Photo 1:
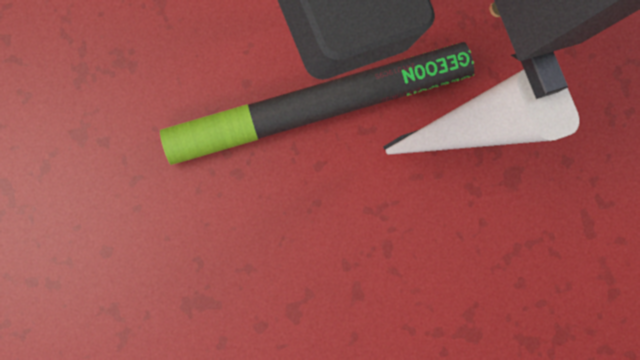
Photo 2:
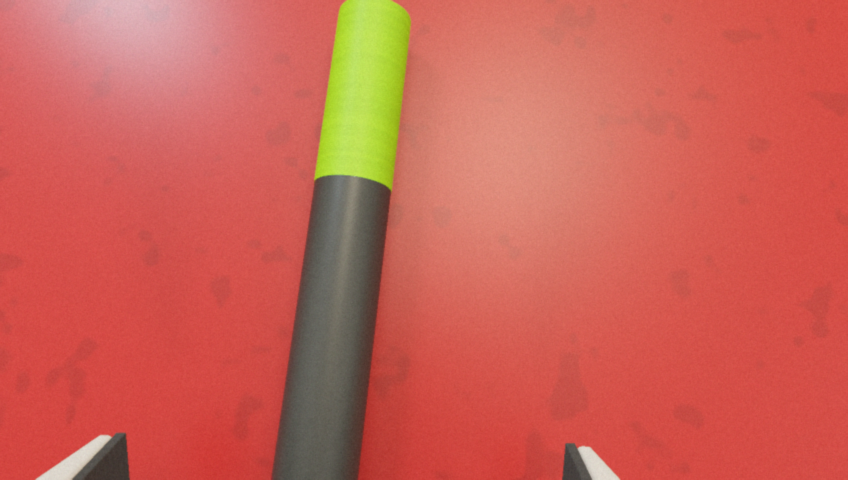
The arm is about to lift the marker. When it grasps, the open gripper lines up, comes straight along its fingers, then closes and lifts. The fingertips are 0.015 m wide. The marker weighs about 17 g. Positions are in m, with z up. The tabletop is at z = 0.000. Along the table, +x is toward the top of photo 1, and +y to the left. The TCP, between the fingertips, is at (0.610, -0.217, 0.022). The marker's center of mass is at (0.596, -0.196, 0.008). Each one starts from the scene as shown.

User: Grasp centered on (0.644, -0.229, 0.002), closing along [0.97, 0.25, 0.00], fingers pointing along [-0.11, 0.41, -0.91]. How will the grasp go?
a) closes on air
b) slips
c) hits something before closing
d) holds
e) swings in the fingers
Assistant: c

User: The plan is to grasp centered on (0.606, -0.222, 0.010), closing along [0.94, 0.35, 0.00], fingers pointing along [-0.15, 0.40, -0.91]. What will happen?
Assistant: It's held firmly, and lifts cleanly.

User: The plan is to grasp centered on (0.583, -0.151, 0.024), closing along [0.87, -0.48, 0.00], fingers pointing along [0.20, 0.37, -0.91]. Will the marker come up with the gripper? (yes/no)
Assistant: no

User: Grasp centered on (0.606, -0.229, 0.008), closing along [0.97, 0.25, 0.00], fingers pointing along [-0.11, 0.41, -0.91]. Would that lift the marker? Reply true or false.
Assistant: true

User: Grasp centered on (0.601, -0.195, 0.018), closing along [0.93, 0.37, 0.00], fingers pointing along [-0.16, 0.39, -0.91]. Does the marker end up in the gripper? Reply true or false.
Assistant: false

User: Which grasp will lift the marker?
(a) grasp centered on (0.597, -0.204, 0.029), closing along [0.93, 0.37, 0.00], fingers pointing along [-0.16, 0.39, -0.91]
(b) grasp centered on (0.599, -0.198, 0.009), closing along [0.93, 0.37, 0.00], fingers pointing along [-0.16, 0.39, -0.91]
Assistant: (b)

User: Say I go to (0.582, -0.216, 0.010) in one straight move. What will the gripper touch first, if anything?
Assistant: Nothing

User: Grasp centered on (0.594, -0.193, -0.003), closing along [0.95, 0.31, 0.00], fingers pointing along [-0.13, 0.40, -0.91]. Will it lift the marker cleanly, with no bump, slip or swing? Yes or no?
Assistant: No

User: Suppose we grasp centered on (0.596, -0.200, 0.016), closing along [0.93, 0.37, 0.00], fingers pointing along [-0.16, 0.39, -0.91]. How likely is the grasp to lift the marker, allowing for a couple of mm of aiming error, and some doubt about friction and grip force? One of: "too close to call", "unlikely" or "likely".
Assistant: too close to call
